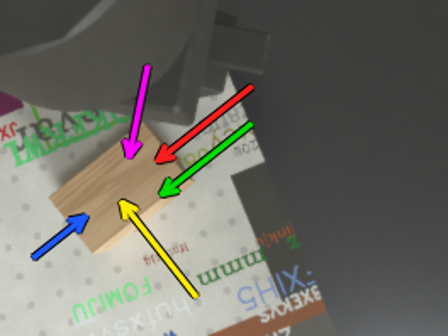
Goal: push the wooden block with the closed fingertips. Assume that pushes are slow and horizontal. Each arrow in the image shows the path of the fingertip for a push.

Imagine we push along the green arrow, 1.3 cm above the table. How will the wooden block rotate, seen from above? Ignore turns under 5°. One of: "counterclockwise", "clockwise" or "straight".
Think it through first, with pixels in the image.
The push goes from (250, 124) to (162, 194).
In the image, it goes mostly left.
The center of mass is at (124, 189).
The push's line passes below the center of mass.
Pushing left, below the center of mass, turns it clockwise.
Answer: clockwise
